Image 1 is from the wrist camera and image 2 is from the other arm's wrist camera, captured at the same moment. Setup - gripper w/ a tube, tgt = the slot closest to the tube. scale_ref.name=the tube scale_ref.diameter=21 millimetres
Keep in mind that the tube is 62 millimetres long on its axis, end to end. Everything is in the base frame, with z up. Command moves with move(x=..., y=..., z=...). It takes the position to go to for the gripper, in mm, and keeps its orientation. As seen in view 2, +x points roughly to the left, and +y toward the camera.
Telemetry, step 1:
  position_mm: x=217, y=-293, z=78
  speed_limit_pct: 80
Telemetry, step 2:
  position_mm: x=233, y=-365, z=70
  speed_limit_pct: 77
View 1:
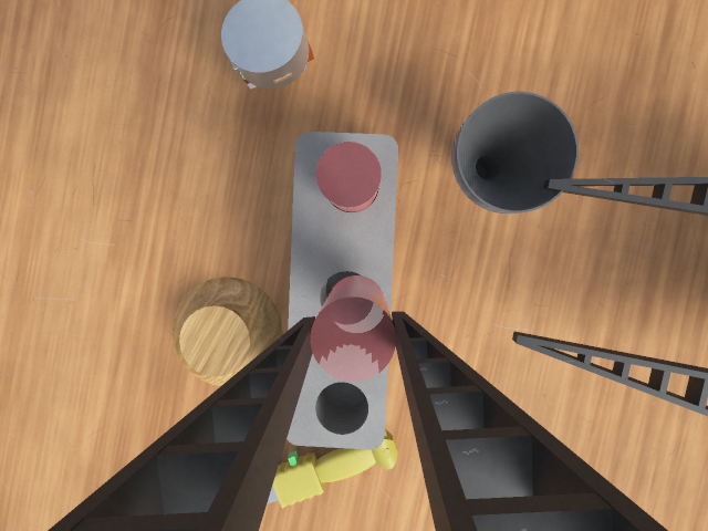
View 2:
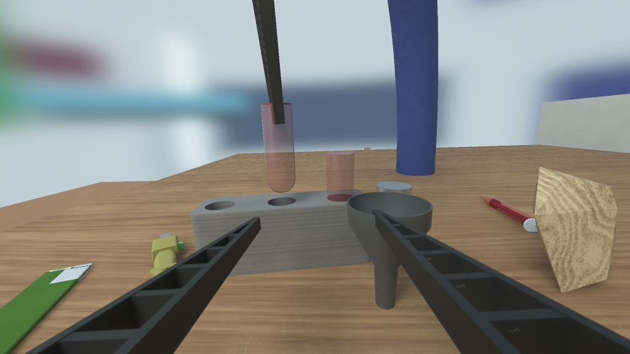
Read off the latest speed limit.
77%
